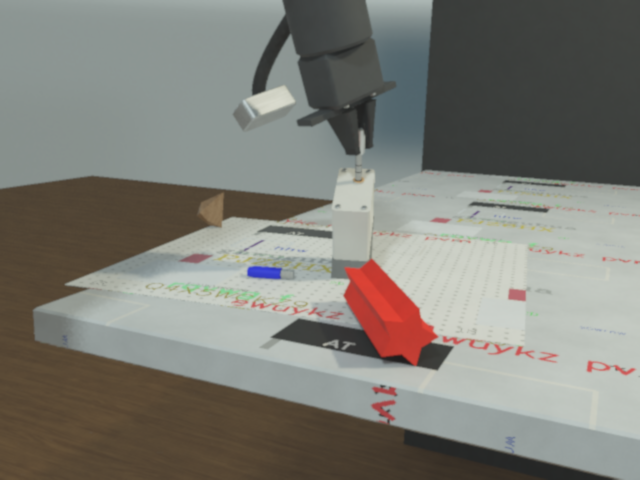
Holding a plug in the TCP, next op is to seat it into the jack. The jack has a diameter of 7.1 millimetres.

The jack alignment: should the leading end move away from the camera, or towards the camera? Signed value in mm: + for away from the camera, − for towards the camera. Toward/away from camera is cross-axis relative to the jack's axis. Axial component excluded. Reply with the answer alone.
0
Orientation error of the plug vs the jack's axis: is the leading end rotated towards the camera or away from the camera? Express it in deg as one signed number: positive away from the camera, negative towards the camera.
0.0
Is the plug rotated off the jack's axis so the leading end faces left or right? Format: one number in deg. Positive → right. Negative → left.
-0.3
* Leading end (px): (358, 179)
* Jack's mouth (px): (358, 179)
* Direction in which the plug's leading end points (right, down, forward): [0.02, 0.79, 0.61]
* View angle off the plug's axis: 57.8°
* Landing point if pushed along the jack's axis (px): (358, 179)
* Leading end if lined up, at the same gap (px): (358, 179)
